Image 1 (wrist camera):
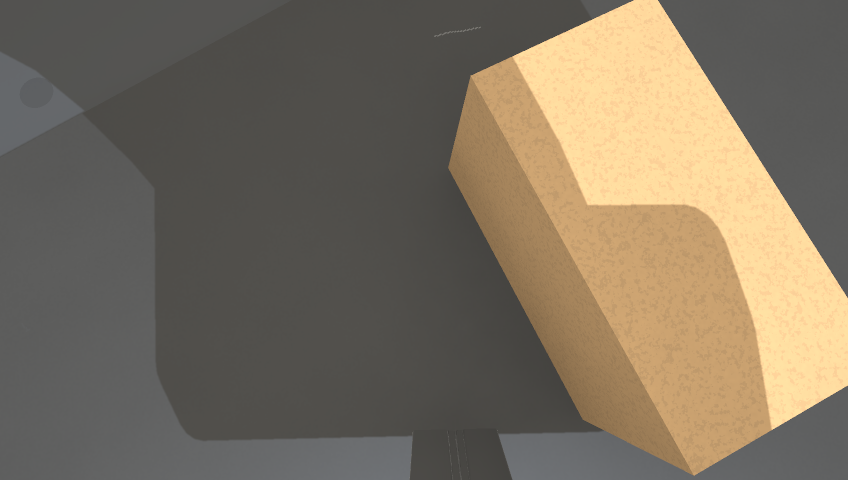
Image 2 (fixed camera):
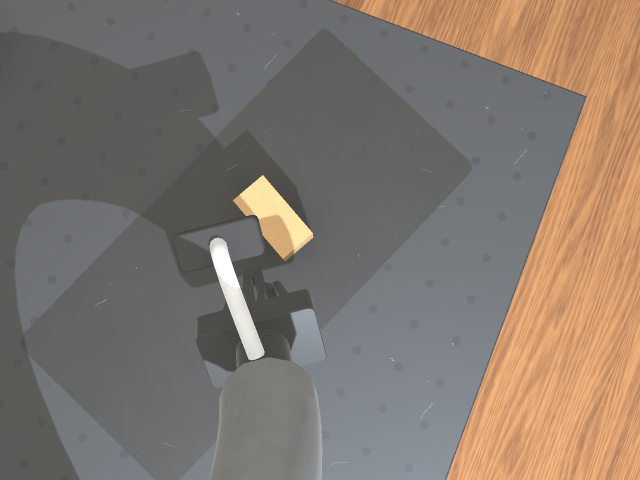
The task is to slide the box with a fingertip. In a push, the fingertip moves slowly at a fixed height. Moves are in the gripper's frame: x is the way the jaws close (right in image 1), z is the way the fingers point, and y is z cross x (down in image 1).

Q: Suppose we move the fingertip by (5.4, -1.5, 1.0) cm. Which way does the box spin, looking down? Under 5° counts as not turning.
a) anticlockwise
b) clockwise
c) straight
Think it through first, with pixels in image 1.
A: The push goes from (454, 449) to (682, 361).
In image 1, it goes mostly right.
The center of mass is at (611, 240). Projected to the push's height, it's at (589, 249).
The push's line passes below the center of mass.
Pushing right, below the center of mass, turns it counterclockwise.
Answer: a

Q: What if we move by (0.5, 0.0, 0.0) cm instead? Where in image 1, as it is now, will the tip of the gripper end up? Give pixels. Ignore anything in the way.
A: (475, 449)
